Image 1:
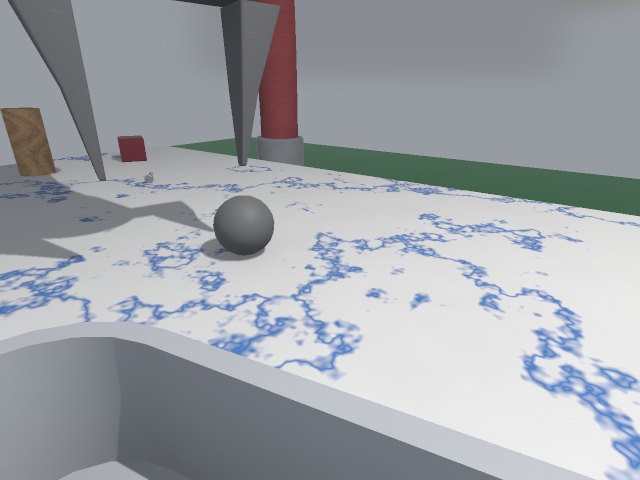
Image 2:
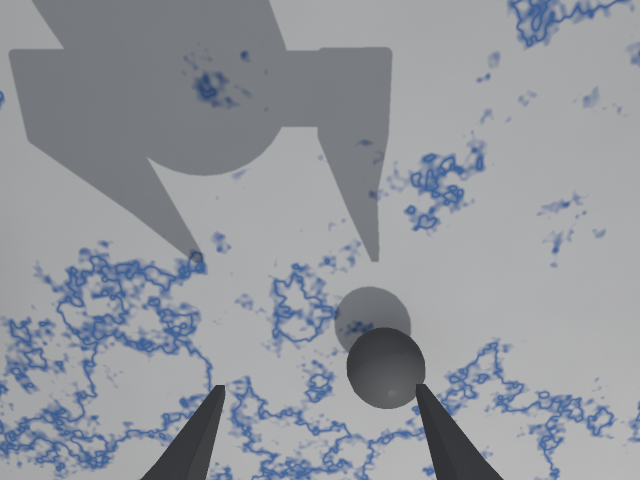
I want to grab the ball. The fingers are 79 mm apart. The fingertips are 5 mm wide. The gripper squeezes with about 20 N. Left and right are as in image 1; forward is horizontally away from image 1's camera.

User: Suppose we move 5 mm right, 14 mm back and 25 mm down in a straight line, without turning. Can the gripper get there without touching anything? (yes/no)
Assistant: no
